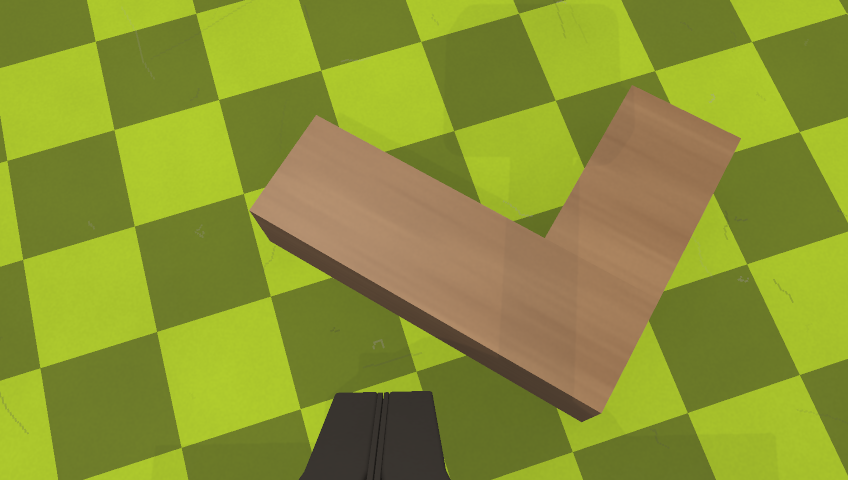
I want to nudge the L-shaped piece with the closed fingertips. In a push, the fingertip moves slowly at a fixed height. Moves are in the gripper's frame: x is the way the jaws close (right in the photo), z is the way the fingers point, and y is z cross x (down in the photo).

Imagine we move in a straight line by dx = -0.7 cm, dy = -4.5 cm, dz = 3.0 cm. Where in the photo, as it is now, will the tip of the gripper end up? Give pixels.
(351, 195)

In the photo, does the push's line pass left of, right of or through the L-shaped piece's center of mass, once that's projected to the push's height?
Left of it

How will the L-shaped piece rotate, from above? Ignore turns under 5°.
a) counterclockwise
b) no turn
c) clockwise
c
